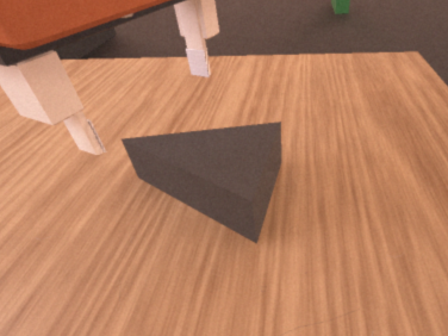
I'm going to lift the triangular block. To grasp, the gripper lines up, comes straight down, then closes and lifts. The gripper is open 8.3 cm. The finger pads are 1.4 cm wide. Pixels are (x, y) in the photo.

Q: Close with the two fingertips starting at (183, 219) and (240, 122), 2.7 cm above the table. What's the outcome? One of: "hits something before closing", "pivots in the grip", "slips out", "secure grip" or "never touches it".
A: secure grip
